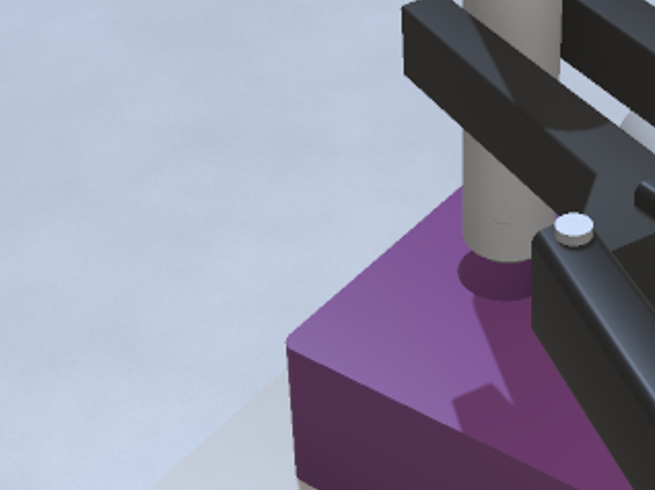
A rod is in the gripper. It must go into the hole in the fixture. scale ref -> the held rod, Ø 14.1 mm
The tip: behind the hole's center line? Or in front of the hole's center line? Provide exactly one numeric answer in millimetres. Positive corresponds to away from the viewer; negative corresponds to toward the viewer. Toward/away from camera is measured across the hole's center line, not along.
-1.5
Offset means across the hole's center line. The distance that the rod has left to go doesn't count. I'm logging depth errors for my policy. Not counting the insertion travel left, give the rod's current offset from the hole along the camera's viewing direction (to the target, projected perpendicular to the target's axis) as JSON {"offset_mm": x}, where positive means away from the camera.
{"offset_mm": -1.5}
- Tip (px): (508, 243)
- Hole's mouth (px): (504, 271)
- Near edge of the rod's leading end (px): (507, 263)
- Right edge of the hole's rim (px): (551, 271)
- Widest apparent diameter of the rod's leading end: 65 px
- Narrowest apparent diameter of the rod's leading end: 40 px
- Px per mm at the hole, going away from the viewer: 4.0
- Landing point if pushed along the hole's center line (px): (507, 277)
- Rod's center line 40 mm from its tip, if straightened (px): (511, 26)
